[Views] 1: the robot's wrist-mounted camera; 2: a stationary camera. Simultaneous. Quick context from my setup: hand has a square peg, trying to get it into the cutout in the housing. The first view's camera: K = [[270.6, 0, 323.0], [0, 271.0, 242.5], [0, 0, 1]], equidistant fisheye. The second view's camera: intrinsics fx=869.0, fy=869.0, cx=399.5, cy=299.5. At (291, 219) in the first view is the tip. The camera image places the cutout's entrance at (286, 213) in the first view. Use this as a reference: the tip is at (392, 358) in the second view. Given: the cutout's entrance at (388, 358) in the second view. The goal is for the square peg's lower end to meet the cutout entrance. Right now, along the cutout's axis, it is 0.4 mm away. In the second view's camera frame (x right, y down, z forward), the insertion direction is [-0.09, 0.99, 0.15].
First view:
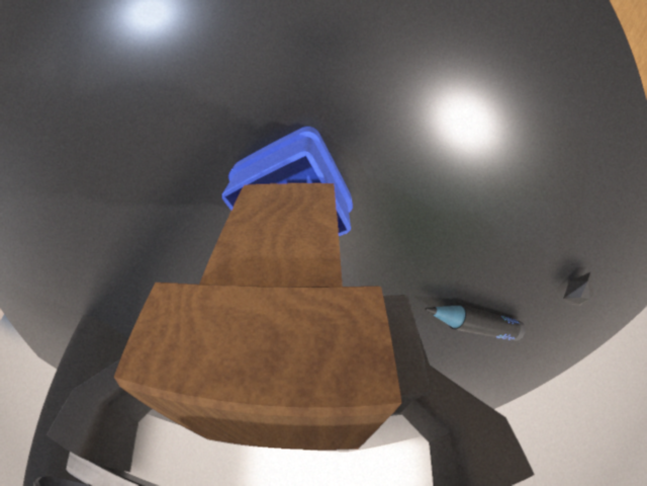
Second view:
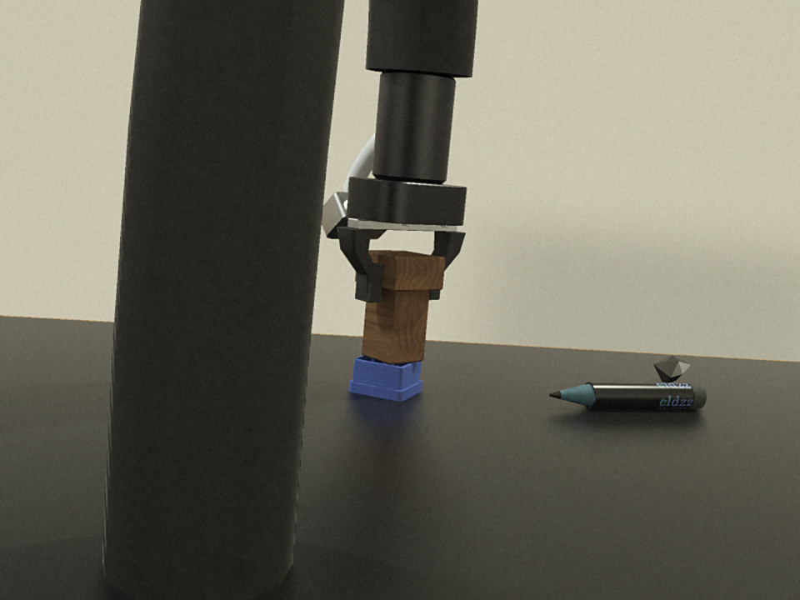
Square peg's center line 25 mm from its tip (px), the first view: (284, 268)
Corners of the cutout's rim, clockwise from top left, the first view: (224, 196), (306, 155), (347, 230), (273, 257)
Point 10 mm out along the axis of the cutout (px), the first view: (283, 230)
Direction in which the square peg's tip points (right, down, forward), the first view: [-0.01, -0.64, 0.77]
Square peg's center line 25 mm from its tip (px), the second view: (395, 322)
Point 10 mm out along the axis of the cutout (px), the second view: (389, 344)
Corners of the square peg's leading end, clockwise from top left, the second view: (363, 355), (394, 353), (421, 361), (389, 364)
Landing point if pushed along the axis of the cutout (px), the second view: (392, 359)
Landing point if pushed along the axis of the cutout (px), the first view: (291, 218)
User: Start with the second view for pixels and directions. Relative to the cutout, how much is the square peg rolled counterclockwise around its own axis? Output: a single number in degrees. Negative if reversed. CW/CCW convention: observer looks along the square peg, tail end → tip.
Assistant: -26
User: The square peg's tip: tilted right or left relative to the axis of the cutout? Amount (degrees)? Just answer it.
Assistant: 0 degrees
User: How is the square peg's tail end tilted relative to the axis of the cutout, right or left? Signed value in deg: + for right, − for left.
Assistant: 0
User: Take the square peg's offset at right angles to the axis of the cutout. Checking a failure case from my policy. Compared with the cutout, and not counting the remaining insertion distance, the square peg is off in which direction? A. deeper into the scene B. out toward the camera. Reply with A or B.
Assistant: B
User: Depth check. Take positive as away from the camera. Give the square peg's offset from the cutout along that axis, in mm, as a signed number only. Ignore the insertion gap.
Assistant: -0.7
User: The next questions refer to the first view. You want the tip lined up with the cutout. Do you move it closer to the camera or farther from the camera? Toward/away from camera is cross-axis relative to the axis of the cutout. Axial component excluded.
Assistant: Closer
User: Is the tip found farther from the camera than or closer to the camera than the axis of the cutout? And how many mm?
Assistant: 1.9 mm farther
